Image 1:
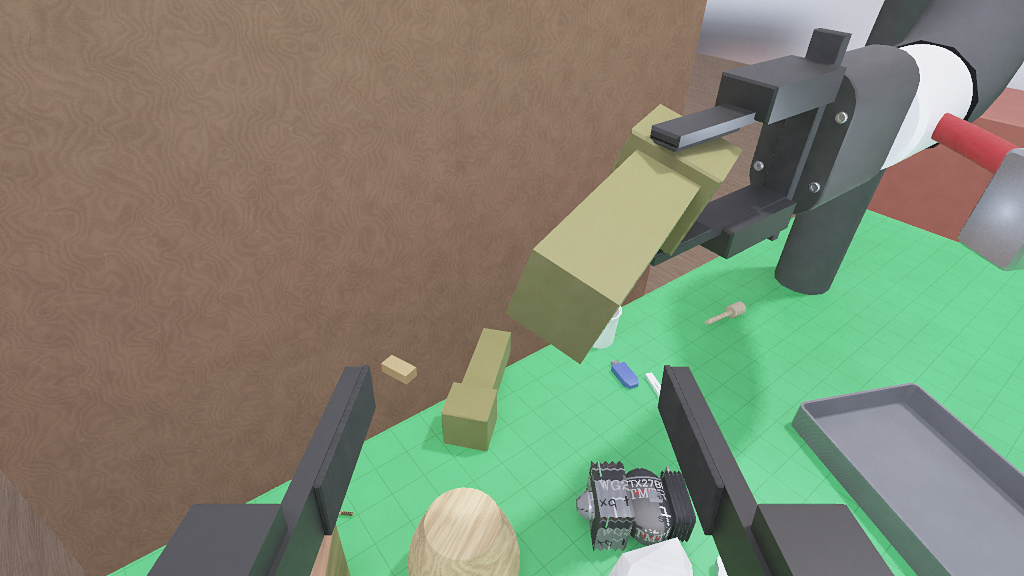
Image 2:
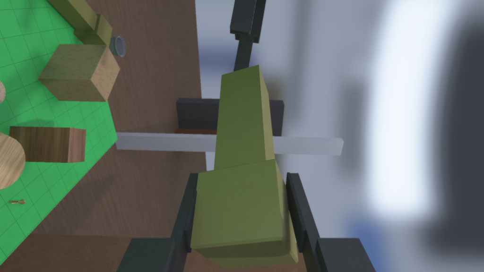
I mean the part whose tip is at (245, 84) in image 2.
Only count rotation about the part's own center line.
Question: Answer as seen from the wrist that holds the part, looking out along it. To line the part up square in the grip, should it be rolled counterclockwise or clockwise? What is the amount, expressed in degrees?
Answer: 18.2° clockwise

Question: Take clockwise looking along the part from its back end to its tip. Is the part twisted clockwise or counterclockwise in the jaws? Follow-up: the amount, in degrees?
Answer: 18.2° counterclockwise

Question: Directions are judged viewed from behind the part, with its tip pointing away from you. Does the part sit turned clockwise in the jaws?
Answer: No

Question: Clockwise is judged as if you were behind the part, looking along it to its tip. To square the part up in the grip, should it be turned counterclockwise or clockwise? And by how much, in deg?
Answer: 18.2° clockwise
